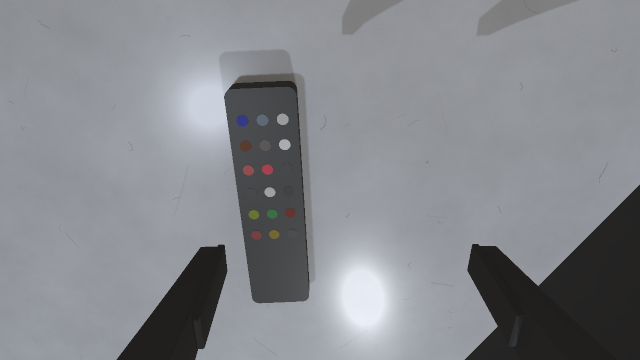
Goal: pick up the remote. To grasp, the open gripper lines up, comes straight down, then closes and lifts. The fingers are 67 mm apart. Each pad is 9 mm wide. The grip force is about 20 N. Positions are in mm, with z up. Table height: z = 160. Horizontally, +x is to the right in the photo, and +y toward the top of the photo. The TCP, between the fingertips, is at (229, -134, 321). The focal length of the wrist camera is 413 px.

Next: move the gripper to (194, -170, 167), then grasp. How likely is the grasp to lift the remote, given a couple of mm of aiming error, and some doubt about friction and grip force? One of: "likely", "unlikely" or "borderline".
likely
